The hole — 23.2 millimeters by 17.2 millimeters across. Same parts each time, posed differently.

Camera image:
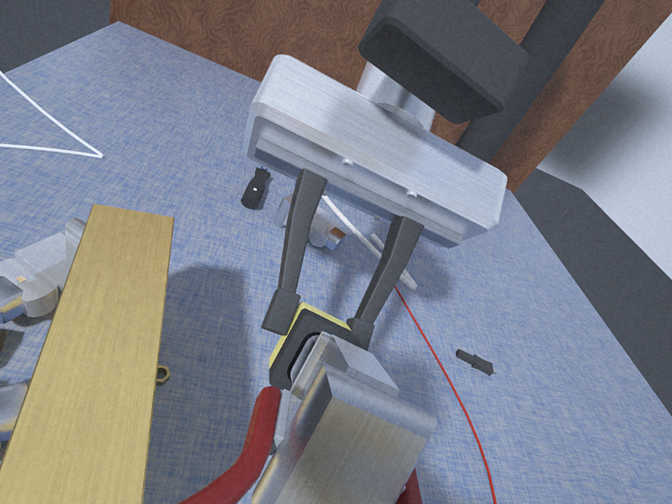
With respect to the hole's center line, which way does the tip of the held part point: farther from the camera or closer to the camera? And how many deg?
0°
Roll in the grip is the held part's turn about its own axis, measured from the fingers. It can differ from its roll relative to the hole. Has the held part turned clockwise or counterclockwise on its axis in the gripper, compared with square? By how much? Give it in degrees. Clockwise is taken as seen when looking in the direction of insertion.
0°
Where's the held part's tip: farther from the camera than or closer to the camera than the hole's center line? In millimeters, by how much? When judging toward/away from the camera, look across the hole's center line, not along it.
1 mm closer
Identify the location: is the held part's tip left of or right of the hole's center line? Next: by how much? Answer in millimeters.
1 mm right
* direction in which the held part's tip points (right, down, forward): [-0.17, -0.09, 0.98]

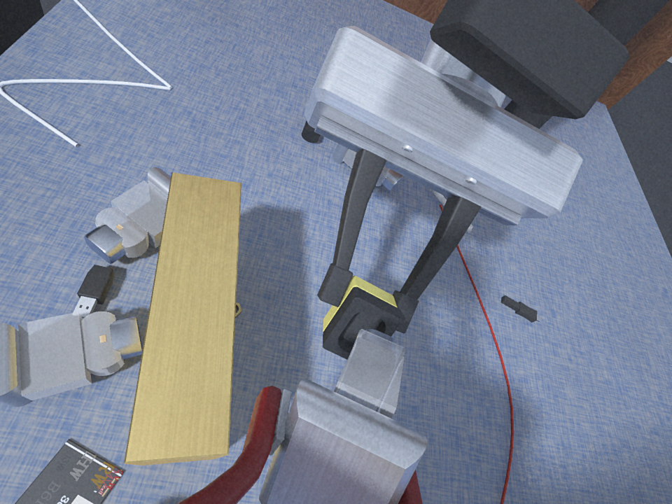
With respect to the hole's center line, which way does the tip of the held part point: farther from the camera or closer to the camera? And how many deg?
11° farther
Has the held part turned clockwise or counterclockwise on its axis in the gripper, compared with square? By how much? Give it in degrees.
12° counterclockwise
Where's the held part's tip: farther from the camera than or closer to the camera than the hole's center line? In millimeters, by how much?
8 mm closer
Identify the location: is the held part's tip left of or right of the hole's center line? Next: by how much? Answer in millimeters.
4 mm right
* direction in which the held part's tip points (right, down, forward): [0.25, -0.21, 0.94]

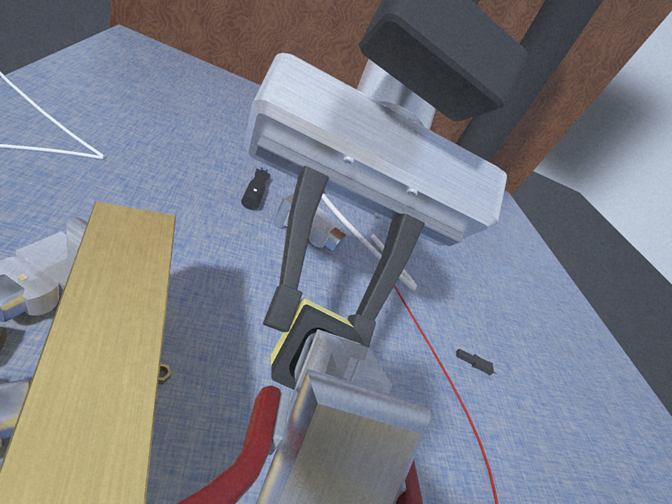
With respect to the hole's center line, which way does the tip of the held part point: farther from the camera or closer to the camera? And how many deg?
1° closer
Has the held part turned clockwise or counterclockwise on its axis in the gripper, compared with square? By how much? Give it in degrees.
8° counterclockwise
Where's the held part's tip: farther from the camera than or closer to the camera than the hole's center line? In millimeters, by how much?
0 mm
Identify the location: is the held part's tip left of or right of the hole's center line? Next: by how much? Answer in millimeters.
1 mm right
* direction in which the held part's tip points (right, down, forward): [-0.14, -0.12, 0.98]

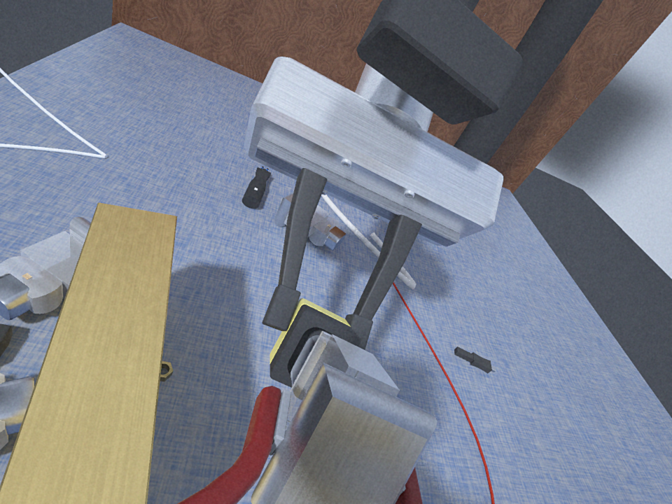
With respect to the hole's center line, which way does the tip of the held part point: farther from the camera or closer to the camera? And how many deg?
0°
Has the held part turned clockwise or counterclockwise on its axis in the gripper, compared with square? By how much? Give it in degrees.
0°
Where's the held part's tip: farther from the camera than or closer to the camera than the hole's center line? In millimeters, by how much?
0 mm
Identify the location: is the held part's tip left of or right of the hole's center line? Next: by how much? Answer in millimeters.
0 mm
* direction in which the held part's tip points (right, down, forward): [-0.17, -0.09, 0.98]

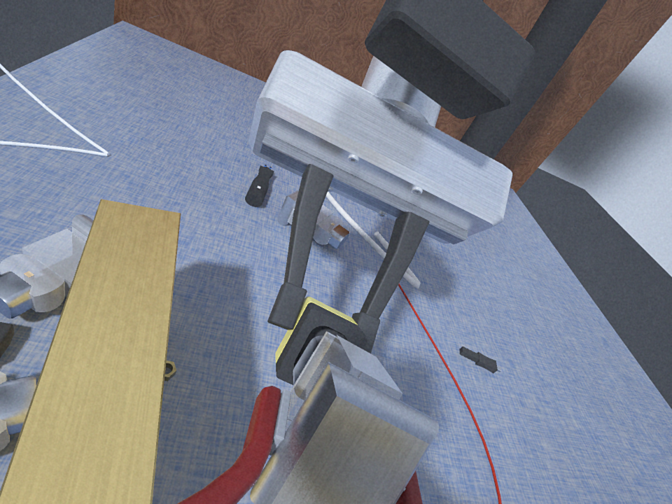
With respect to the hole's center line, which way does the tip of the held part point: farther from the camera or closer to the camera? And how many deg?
0°
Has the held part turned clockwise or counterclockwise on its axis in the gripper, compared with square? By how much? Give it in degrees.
3° clockwise
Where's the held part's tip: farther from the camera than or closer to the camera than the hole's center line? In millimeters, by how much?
1 mm farther
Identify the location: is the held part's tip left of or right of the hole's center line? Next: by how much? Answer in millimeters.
2 mm left
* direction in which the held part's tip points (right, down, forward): [-0.15, -0.09, 0.98]
